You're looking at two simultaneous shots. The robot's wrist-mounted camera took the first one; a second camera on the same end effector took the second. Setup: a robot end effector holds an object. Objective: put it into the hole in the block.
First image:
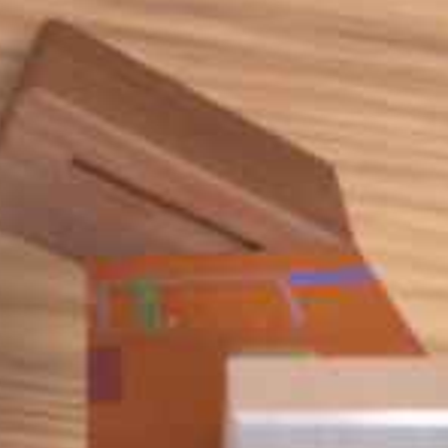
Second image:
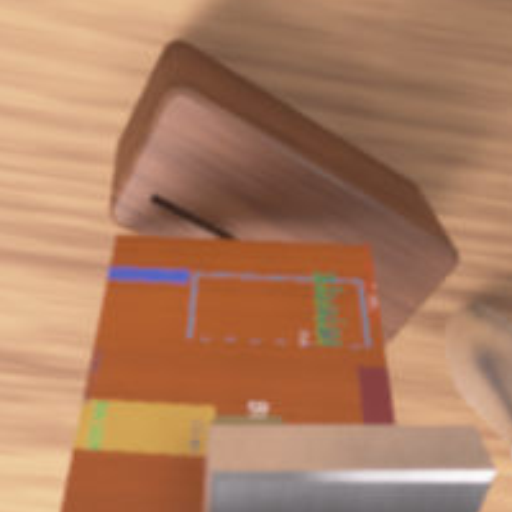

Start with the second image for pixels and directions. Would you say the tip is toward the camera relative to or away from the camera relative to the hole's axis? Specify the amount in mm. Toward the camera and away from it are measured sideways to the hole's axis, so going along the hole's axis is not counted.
toward, 6.3 mm
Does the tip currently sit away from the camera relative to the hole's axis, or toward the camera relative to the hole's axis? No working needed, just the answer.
toward
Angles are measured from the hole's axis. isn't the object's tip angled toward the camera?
yes
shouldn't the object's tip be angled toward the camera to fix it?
no
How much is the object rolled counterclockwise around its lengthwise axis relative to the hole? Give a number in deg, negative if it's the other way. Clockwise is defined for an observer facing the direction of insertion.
28
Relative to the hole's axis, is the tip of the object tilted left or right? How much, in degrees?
right, 7°
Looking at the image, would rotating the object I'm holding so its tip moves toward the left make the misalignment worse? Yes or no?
No
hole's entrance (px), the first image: (198, 220)
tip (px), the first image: (223, 253)
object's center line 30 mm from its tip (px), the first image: (245, 322)
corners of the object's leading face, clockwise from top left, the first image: (93, 256), (350, 246), (349, 250), (94, 260)
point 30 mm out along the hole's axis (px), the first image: (201, 310)
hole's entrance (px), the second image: (261, 255)
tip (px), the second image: (241, 240)
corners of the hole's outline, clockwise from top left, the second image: (155, 193), (361, 303), (355, 309), (150, 201)
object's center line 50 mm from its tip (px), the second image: (236, 415)
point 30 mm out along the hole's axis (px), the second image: (276, 328)
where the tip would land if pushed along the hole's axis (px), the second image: (240, 232)
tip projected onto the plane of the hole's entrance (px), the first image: (222, 243)
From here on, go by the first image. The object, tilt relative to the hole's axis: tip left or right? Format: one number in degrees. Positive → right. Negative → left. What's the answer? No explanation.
-5
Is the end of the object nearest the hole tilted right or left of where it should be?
left
